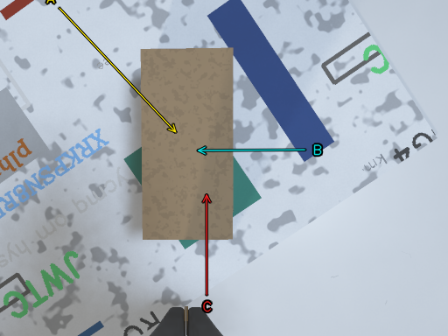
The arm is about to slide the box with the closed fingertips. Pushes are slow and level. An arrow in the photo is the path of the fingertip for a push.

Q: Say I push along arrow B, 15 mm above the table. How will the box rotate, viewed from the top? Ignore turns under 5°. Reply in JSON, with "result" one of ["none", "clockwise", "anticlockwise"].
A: {"result": "none"}
